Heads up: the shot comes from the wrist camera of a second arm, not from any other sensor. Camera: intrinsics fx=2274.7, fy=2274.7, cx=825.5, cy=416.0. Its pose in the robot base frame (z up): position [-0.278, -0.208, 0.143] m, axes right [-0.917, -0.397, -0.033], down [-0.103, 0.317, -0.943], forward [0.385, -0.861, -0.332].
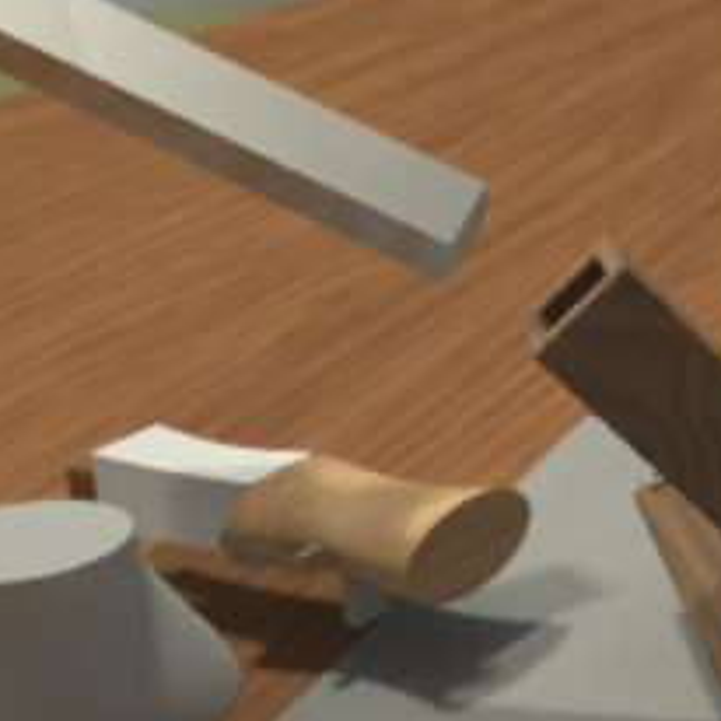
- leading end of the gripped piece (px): (470, 236)
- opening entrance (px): (569, 293)
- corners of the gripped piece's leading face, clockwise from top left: (488, 193), (481, 227), (452, 278), (457, 245)
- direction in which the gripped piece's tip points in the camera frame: [0.90, 0.43, 0.03]
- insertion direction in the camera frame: [0.66, 0.64, 0.39]
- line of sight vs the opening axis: 74°
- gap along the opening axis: 13.7 mm
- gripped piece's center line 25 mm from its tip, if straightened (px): (315, 91)
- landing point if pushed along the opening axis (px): (550, 312)

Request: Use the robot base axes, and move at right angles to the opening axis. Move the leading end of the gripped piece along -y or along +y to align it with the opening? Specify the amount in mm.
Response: 1.4 mm -y

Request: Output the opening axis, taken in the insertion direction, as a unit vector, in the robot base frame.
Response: [-0.52, -0.39, -0.76]

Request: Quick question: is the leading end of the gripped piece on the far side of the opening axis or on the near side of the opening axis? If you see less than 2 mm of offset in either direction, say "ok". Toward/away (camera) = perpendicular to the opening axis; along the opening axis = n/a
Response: ok

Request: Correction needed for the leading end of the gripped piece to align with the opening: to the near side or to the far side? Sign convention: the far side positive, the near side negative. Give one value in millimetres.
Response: -0.5

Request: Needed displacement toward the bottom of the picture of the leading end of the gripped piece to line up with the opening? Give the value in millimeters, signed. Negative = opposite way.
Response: -3.3

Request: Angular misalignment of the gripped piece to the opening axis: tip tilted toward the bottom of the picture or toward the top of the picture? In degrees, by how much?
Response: 18° up

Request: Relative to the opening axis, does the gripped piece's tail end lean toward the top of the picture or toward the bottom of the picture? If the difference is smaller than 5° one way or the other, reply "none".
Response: down

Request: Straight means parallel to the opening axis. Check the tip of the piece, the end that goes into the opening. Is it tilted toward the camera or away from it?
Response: Toward the camera

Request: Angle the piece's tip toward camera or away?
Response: away

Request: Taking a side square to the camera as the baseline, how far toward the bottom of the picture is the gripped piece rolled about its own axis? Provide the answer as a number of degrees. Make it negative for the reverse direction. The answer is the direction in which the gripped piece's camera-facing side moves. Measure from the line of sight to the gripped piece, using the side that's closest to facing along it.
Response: -29

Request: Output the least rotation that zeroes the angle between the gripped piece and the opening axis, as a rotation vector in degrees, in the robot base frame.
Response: [1, -25, 13]

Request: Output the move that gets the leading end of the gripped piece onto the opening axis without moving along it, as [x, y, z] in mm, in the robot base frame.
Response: [-2.1, -1.4, 2.1]
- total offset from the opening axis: 3.3 mm
